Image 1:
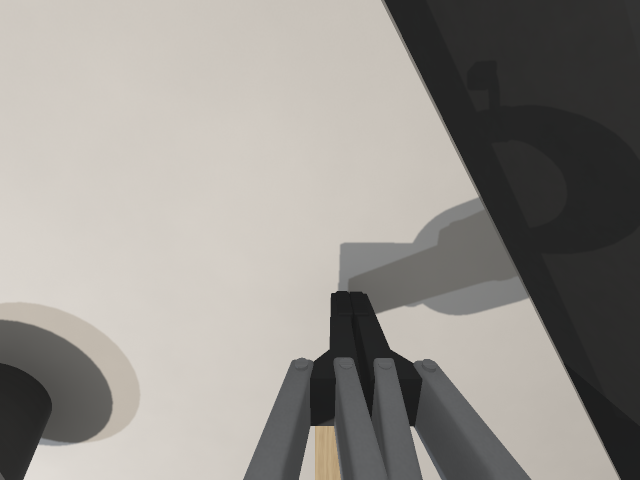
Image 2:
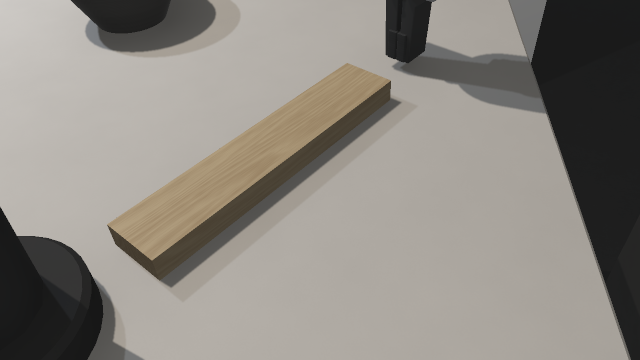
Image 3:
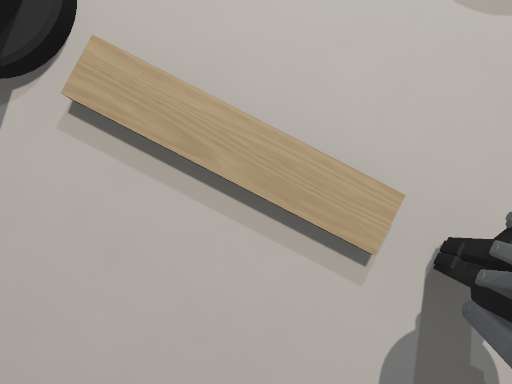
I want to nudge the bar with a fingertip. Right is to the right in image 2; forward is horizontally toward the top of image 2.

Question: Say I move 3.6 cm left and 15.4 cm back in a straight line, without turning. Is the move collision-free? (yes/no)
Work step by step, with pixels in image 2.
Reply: Path of the gripper's tip: (405, 52) to (368, 208)
Height above the table: 0.9 cm to 0.9 cm
After 3.6 cm, a finger hits the bar at (390, 88).
Answer: no
